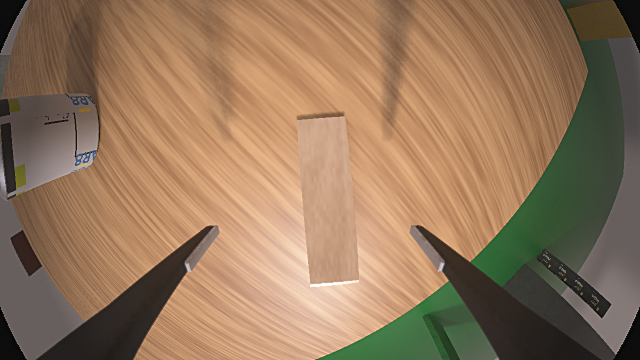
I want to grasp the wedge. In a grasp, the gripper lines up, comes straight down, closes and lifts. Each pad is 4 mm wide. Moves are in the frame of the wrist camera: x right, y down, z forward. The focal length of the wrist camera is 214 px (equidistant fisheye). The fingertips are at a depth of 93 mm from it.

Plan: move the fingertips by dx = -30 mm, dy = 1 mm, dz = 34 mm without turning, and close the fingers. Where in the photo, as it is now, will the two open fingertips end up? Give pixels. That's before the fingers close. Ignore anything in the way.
(203, 217) and (341, 220)

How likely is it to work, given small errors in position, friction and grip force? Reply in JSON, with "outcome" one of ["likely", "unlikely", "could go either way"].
{"outcome": "unlikely"}
